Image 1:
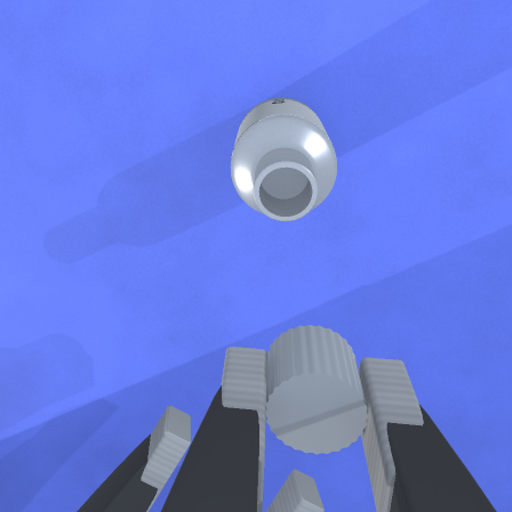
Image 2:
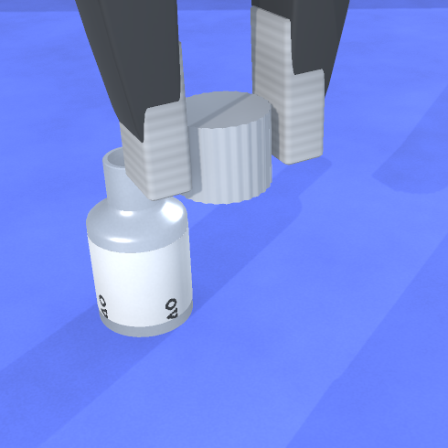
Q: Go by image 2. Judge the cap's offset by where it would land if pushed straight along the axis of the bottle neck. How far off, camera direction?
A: 36.5 mm too close to the camera.
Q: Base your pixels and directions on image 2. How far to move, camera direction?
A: 36.5 mm away from the camera.
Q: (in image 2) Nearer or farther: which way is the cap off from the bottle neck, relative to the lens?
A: Nearer
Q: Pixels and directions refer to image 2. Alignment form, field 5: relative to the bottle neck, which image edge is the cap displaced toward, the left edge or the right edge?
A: Right edge
